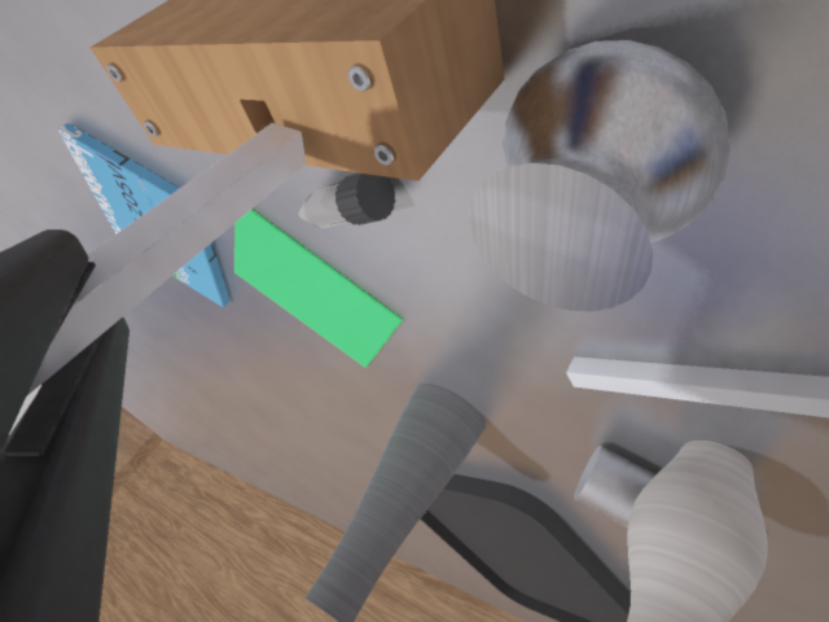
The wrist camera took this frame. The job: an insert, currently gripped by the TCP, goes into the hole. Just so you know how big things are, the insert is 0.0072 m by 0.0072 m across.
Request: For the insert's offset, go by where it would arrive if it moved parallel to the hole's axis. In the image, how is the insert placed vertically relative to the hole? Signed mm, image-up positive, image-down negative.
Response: -7.1 mm

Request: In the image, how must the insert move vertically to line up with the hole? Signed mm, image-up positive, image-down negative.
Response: +7.1 mm

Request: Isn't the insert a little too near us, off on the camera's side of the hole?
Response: Yes

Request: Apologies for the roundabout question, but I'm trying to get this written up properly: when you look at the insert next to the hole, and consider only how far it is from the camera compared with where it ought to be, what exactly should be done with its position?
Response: Move it farther from the camera

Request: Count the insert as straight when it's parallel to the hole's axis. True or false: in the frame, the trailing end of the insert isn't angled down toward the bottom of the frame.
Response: True

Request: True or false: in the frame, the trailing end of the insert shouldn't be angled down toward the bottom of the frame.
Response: False

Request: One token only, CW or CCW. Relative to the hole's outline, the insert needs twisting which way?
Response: CCW

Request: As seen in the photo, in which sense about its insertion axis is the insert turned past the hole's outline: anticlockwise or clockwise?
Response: clockwise

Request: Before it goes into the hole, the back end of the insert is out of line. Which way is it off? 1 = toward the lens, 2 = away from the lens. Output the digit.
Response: 1

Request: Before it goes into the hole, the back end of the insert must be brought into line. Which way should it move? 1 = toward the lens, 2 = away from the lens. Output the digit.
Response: 2
